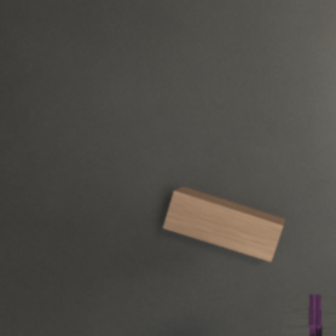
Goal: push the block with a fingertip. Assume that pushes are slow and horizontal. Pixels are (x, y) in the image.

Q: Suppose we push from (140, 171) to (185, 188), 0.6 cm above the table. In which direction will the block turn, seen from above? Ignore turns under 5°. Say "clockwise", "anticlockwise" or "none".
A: none
